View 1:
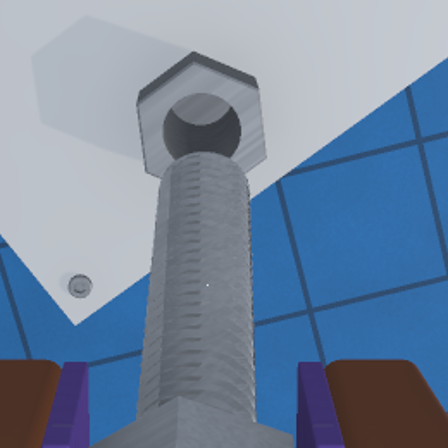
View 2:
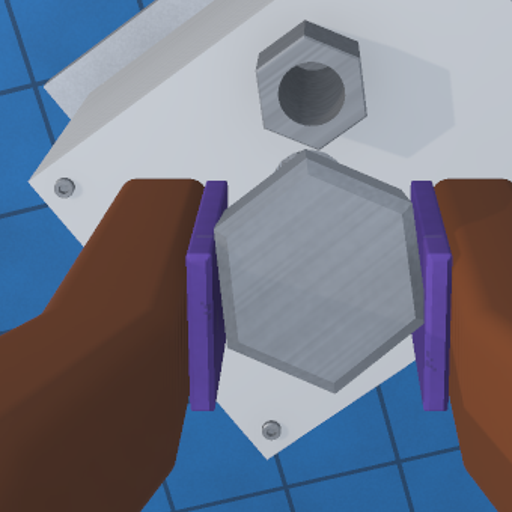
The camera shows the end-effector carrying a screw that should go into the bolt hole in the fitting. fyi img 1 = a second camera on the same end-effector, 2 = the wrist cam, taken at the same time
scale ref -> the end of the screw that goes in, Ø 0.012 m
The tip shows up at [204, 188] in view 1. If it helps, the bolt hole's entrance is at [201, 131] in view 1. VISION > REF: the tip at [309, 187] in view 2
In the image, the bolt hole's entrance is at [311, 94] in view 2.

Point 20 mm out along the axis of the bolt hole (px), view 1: [202, 160]
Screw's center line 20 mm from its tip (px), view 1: [201, 280]
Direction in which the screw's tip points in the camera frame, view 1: [0.03, -0.46, 0.89]
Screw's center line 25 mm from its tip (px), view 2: [312, 213]
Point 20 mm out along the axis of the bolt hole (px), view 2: [310, 131]
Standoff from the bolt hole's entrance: 4.08 cm
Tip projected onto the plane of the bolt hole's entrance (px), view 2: [311, 100]
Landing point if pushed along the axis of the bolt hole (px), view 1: [202, 124]
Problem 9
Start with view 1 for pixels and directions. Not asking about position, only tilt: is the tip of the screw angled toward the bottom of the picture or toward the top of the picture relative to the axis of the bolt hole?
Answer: Up
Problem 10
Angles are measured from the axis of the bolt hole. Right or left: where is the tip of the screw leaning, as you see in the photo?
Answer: right
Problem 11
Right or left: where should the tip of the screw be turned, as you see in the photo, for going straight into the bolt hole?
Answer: left
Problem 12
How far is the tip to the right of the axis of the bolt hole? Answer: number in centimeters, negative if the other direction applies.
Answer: 0.00
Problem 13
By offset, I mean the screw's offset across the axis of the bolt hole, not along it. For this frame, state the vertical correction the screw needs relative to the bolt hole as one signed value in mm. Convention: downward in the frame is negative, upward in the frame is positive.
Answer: -1.2 mm
